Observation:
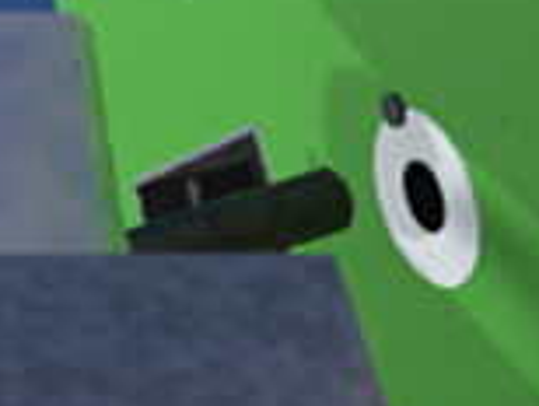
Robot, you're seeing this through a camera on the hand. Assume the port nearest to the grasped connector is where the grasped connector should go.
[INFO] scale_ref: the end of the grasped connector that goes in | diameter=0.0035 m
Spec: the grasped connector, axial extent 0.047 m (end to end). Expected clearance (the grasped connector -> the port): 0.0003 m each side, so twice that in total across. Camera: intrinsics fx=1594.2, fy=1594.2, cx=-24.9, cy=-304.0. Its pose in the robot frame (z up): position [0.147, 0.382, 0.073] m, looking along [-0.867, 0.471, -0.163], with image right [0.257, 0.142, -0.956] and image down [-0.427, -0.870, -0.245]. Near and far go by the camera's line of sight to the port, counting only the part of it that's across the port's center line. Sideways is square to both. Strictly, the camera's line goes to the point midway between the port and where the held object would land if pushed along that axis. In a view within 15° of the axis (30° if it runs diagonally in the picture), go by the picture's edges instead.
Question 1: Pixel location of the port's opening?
[424, 196]
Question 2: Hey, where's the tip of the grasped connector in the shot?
[342, 195]
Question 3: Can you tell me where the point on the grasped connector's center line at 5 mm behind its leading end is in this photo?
[262, 221]
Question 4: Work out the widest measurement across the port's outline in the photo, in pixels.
78
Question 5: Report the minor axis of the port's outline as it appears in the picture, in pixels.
38
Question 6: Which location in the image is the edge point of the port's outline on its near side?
[443, 191]
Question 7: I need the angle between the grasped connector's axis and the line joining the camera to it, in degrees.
65
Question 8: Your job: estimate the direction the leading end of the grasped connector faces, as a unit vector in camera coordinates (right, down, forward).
[0.94, -0.19, 0.30]
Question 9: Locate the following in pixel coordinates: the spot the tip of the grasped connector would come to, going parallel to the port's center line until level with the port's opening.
[420, 177]
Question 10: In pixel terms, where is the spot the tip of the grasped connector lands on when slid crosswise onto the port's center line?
[347, 214]
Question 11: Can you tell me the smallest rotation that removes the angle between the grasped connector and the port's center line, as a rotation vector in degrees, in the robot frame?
[-4, 3, 1]
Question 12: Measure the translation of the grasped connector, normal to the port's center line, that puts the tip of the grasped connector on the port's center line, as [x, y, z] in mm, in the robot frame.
[-0.2, -0.9, -0.4]
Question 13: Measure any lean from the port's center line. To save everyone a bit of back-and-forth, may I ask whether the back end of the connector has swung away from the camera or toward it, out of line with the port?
Away
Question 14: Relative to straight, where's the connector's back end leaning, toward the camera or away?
It's leaning away from the camera.
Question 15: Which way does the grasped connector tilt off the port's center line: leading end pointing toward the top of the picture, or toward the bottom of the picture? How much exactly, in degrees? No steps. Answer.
4° up
